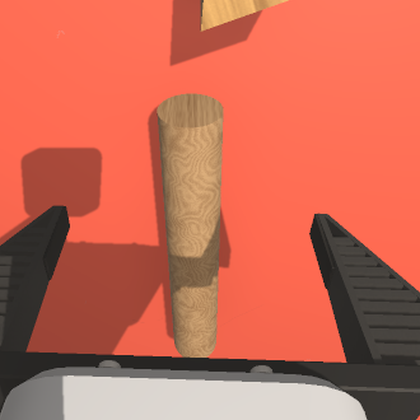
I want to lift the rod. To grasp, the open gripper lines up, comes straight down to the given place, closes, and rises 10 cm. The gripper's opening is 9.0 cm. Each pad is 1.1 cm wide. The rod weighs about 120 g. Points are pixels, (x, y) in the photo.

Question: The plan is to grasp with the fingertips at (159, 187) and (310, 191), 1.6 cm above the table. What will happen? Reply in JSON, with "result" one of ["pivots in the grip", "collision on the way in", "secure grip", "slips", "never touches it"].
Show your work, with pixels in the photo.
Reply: Way in: clear.
The fingers overlap it by 1.9 cm from their tips.
Width at the pads: 3.3 cm
Once gripped, the pads press on it head-on.
Weight: about 120 g
Center of mass: (193, 248), 5.2 cm horizontally from the middle of where it's gripped
The pads can hold that.
Answer: {"result": "secure grip"}
